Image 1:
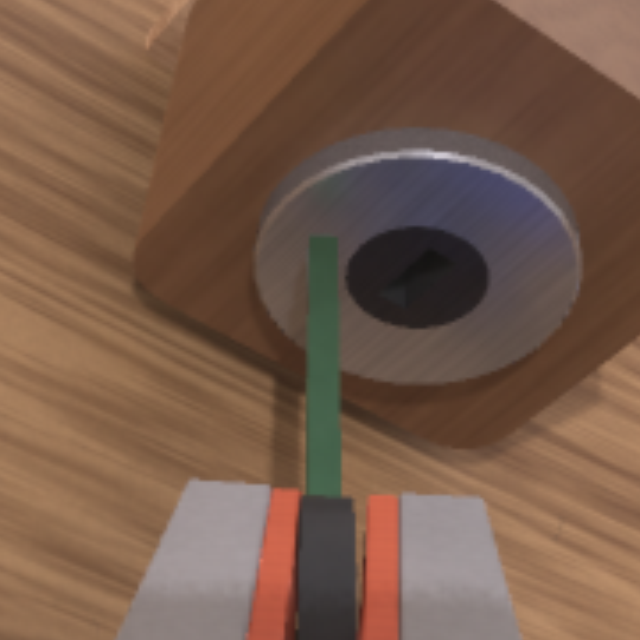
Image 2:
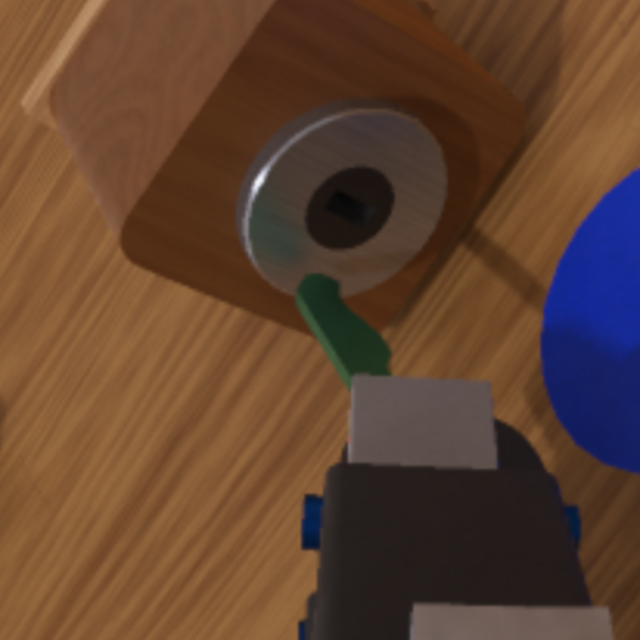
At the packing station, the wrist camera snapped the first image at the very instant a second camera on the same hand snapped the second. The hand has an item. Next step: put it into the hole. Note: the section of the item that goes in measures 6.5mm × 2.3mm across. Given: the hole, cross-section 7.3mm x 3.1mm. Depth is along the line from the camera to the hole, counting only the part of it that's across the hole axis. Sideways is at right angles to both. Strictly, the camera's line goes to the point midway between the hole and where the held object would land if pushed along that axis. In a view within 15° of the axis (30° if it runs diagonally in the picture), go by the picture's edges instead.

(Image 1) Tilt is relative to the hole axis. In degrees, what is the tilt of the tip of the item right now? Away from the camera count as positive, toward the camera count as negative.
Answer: +4°
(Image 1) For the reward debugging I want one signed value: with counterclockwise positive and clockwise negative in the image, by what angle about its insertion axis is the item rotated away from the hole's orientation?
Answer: 35°
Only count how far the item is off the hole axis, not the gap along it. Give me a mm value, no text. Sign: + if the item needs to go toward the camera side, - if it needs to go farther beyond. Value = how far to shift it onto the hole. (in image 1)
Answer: -6.0
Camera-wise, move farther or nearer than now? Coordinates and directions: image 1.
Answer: Farther
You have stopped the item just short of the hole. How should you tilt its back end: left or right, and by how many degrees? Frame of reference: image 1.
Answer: Left, 3°
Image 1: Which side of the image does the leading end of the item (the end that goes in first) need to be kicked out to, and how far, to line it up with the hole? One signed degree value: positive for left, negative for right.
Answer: -3°
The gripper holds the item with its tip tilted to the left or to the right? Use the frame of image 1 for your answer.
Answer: The tip is tilted to the left.
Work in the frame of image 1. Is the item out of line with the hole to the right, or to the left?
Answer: left
